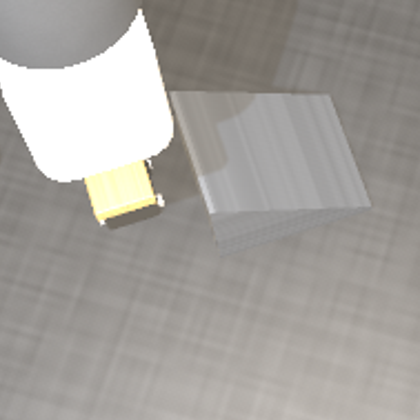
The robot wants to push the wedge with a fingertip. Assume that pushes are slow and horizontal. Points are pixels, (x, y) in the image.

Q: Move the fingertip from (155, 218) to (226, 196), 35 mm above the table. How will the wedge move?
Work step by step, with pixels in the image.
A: In the image, it goes mostly right.
The center of mass is at (251, 167). Projected to the push's height, it's at (248, 146).
The push's line passes below the center of mass.
Pushing right, below the center of mass, turns it counterclockwise.
Answer: It slides, and turns counterclockwise by about 15° (seen from above).
